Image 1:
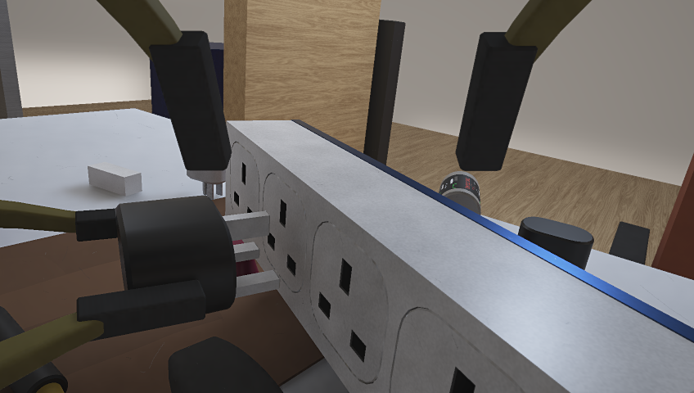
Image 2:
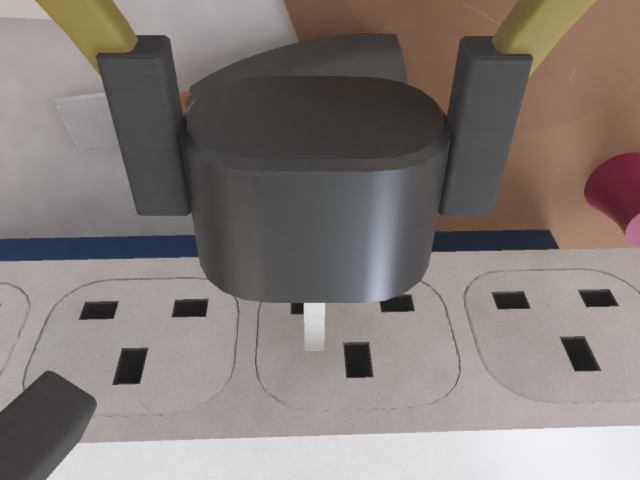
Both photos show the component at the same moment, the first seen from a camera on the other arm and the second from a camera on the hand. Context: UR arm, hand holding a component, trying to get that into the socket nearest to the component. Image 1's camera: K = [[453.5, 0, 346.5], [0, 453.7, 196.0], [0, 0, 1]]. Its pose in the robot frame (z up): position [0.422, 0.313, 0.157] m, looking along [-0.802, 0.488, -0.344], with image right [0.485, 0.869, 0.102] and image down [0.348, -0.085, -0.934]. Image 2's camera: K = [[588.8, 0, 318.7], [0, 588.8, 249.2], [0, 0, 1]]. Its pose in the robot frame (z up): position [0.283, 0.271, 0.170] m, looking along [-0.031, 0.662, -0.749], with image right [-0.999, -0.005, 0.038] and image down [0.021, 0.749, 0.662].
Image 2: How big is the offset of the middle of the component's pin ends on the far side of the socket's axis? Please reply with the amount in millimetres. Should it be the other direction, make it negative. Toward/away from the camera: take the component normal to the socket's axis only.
-2
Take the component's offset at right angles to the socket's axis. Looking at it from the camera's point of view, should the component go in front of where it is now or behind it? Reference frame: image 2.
behind
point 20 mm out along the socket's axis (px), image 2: [359, 271]
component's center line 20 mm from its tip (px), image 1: [212, 250]
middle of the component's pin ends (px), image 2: [314, 311]
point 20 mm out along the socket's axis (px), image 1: [231, 237]
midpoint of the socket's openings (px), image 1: [281, 230]
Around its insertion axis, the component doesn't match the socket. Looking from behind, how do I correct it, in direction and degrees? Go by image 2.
Counter-clockwise by 2°
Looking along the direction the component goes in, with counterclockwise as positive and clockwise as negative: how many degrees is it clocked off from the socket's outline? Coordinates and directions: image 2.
-2°
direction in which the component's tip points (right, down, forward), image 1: [0.87, -0.10, 0.48]
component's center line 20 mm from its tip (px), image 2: [314, 241]
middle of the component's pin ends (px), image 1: [267, 241]
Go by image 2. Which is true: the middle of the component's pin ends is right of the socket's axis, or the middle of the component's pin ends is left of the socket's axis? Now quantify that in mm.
left, 9 mm
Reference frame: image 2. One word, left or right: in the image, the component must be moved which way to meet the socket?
right
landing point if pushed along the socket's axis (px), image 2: [314, 339]
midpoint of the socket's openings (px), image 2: [355, 333]
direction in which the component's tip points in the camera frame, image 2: [-0.01, 0.76, 0.65]
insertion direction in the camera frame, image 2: [0.00, 0.75, 0.66]
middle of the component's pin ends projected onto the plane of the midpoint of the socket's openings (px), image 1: [291, 237]
